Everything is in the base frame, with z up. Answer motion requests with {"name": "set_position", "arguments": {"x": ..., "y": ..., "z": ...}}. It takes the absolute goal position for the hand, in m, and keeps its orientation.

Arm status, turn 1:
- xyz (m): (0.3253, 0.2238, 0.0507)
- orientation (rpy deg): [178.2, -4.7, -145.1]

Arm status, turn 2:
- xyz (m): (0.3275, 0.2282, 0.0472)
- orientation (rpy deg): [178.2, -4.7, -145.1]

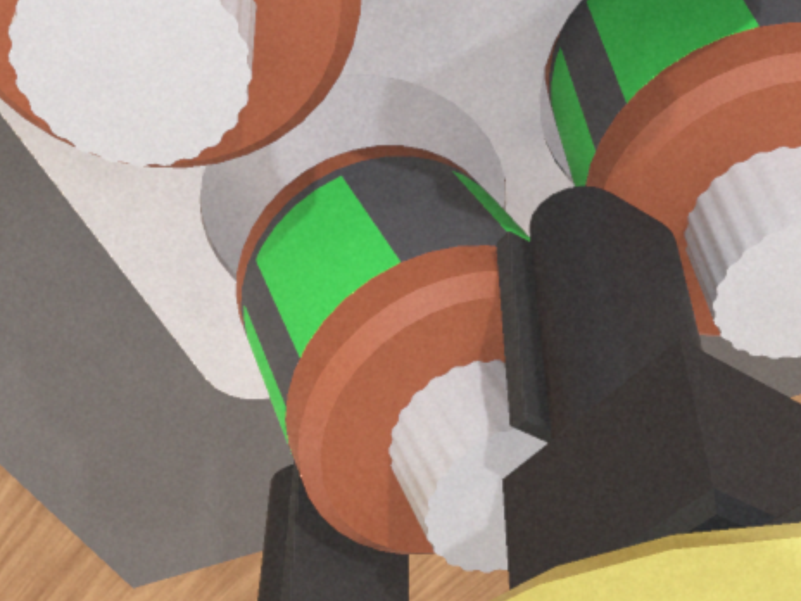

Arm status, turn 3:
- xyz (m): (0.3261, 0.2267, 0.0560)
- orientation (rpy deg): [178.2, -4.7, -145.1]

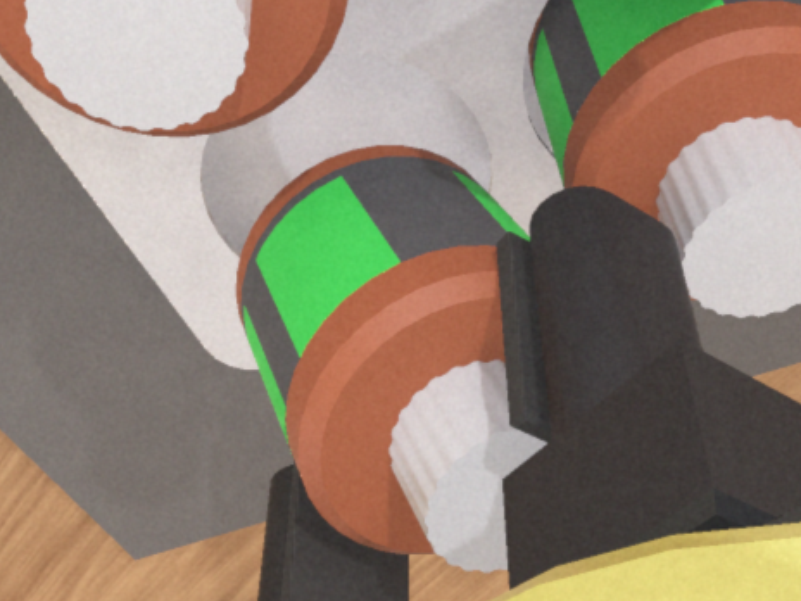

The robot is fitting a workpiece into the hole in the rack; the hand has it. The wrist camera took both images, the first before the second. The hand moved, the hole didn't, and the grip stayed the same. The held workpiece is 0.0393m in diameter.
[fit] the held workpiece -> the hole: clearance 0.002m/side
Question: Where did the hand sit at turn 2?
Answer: (0.3275, 0.2282, 0.0472)

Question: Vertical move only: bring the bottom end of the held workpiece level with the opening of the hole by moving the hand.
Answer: {"name": "set_position", "arguments": {"x": 0.3261, "y": 0.2267, "z": 0.0415}}
